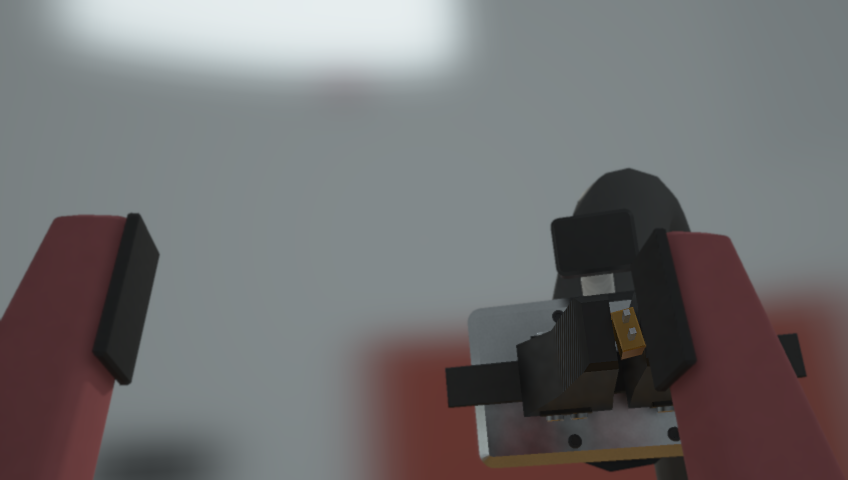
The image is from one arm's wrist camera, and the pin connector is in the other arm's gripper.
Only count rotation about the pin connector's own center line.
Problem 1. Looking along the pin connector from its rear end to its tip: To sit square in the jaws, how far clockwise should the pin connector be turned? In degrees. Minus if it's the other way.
-9
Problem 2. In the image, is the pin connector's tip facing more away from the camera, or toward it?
Toward
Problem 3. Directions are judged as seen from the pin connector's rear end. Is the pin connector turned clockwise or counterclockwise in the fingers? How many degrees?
9° clockwise
